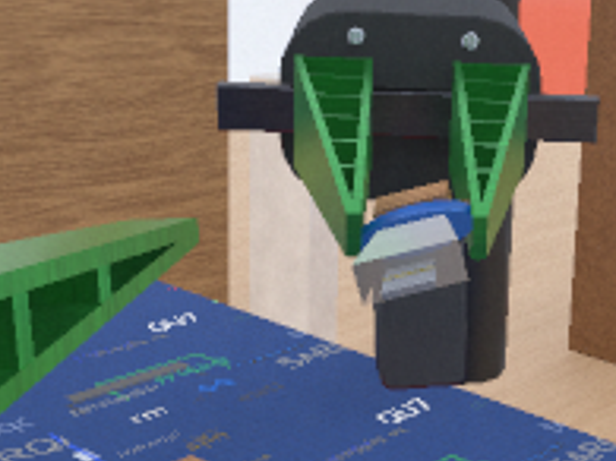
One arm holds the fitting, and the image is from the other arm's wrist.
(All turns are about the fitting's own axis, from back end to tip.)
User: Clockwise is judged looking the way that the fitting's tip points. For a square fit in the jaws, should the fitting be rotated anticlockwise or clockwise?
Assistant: Anticlockwise
